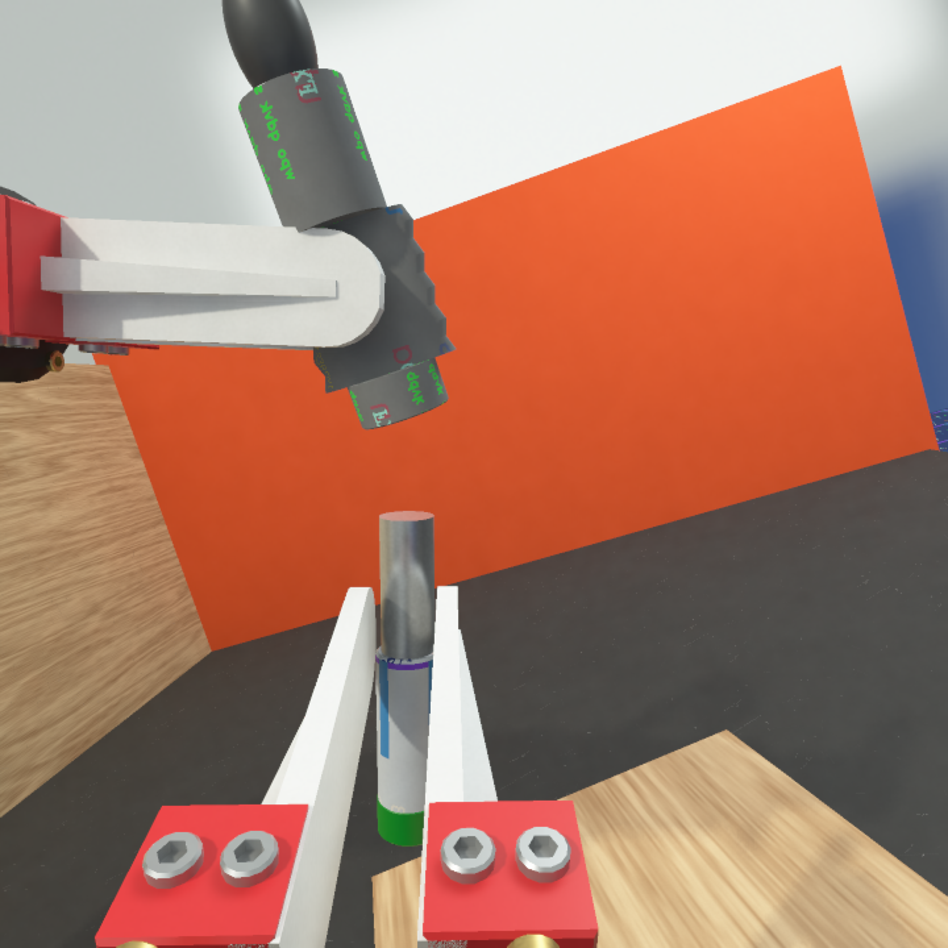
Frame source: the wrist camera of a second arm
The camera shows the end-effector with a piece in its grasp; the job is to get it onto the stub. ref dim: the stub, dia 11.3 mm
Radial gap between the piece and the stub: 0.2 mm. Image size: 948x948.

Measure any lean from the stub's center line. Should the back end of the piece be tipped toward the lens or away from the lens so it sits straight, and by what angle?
Away from the lens, 5°
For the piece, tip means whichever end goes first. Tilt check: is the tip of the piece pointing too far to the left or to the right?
right
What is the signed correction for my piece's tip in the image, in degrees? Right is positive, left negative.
-19°
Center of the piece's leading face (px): [406, 413]
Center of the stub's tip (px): [406, 515]
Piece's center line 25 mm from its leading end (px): [363, 294]
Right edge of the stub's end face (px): [434, 515]
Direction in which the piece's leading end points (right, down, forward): [0.31, 0.92, 0.23]
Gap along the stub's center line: 21 mm
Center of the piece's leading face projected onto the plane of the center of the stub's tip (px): [407, 513]
